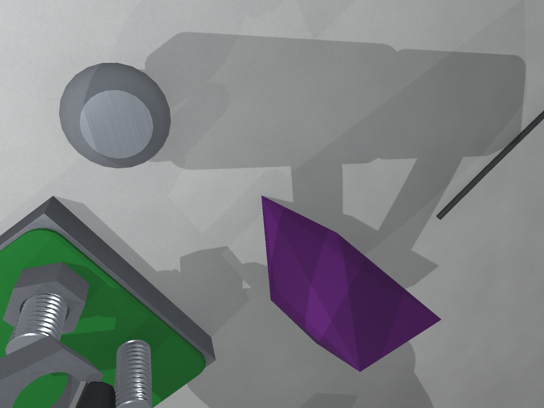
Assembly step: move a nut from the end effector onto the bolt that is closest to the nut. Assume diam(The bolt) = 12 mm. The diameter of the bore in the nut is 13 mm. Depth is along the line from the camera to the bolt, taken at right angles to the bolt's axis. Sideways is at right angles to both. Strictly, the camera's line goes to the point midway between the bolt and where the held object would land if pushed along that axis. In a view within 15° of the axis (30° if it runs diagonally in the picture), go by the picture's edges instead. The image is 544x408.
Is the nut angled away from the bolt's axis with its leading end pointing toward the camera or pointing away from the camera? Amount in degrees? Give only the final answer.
Away, 28°

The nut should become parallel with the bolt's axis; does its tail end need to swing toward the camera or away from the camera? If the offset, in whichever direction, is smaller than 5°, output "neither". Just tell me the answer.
Away

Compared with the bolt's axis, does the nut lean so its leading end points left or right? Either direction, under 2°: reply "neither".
Left

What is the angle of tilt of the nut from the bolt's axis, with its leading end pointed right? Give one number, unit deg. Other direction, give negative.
-19

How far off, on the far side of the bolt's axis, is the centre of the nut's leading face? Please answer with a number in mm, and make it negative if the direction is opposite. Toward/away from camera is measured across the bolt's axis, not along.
-7.2

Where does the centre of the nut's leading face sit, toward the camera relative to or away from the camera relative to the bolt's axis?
Toward

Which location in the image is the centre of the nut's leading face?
(35, 386)

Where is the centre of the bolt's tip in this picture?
(31, 351)

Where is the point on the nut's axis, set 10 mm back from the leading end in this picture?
(48, 405)

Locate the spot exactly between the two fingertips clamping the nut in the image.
(40, 384)

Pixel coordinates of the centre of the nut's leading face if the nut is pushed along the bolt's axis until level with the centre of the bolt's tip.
(51, 331)

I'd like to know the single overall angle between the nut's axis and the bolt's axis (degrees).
33°
